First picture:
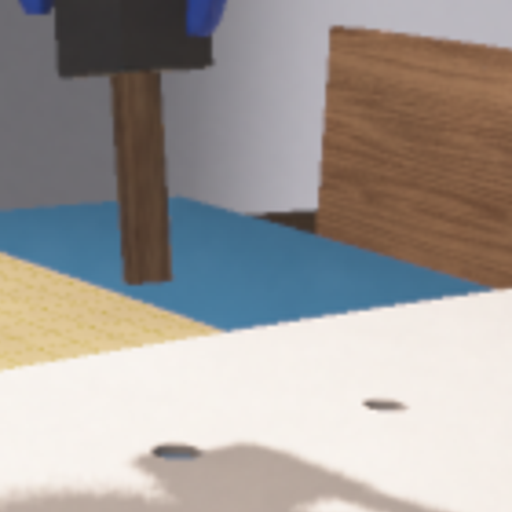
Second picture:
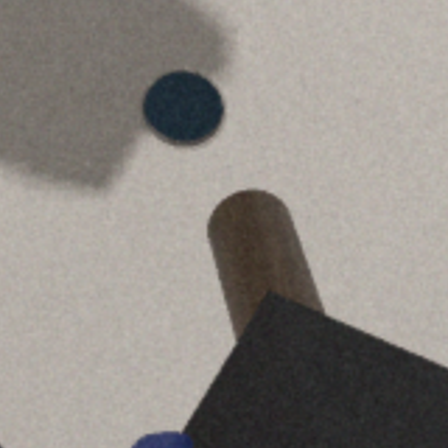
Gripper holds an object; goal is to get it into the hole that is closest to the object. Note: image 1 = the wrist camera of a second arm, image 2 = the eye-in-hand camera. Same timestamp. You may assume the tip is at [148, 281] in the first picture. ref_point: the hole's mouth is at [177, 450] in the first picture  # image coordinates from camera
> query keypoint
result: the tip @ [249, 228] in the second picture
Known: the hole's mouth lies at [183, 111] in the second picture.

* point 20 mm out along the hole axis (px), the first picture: [183, 319]
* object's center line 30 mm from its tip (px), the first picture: [135, 77]
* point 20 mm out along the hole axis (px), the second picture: [175, 188]
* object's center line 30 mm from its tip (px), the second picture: [307, 412]
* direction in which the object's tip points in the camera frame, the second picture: [-0.20, -0.44, 0.87]
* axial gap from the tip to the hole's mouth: 25 mm
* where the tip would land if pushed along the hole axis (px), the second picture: [250, 128]
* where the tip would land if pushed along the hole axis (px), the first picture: [142, 440]

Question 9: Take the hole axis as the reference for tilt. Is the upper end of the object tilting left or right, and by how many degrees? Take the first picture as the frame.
Left, 6.1 degrees

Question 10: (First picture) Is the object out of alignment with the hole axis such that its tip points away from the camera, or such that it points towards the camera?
towards

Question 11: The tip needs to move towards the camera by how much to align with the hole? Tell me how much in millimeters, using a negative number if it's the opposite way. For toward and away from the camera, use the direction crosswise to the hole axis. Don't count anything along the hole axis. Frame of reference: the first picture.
4

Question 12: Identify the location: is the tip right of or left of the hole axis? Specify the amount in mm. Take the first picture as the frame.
left, 5 mm

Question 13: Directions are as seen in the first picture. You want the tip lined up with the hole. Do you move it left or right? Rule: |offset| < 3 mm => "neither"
right
